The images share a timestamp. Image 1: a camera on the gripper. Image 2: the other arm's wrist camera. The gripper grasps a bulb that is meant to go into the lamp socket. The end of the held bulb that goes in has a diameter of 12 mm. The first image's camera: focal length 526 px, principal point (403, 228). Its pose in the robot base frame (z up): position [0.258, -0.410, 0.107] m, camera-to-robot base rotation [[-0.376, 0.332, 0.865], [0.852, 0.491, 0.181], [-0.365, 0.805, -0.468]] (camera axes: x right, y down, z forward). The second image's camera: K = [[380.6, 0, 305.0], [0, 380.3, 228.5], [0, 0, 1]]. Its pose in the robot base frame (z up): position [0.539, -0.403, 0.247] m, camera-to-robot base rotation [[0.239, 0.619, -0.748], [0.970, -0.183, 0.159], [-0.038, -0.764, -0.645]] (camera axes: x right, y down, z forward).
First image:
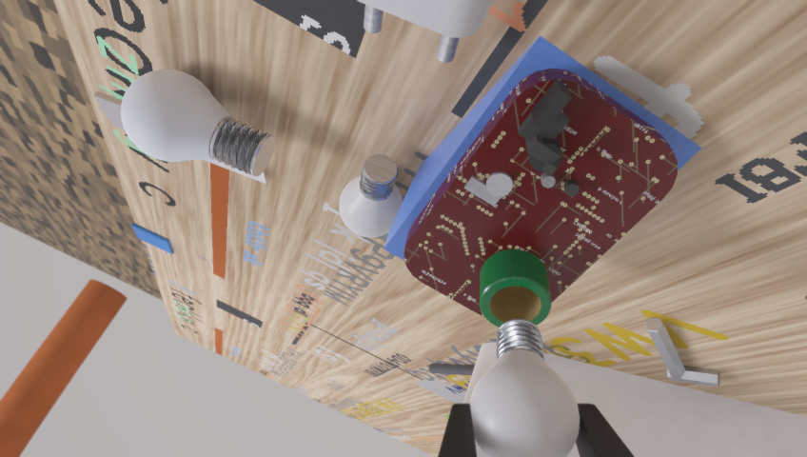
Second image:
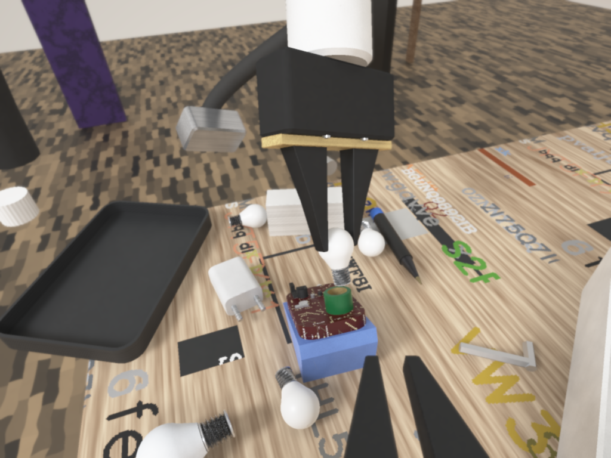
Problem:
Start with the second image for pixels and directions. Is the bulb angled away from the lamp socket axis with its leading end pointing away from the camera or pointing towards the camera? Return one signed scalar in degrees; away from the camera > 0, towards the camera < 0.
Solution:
-1.1
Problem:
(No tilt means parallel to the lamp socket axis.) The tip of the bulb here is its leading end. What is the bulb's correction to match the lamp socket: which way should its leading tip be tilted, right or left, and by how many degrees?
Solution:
Left, 2.8 degrees
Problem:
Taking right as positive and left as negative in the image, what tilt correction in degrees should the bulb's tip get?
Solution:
-2.8°
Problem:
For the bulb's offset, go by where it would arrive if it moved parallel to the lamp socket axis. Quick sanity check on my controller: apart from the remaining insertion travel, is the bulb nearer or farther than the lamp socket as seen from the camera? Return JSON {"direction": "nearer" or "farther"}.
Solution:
{"direction": "nearer"}
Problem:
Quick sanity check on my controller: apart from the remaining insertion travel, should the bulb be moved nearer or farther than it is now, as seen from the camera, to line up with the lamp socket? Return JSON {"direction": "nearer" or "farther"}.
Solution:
{"direction": "farther"}
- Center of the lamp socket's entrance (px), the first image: (515, 305)
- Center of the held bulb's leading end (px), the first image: (519, 335)
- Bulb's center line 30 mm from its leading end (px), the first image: (523, 427)
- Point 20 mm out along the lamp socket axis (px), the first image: (518, 361)
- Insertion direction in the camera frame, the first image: [0.13, -0.54, 0.83]
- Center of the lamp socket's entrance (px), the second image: (337, 291)
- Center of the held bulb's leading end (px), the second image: (342, 283)
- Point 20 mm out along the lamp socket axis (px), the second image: (333, 263)
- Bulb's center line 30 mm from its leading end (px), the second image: (334, 240)
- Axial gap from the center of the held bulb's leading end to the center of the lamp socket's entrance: 6.0 mm
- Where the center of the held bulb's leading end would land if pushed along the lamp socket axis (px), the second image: (343, 291)
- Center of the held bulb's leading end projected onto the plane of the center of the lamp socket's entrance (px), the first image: (517, 320)
